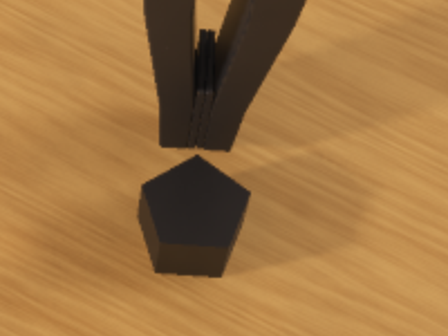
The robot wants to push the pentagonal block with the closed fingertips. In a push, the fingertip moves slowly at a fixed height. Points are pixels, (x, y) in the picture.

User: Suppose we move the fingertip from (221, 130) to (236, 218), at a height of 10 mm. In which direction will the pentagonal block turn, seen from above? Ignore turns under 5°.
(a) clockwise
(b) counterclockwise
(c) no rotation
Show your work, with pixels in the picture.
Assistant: In the picture, it goes mostly down.
The center of mass is at (192, 219).
The push's line passes right of the center of mass.
Pushing down, right of the center of mass, turns it clockwise.
Answer: a
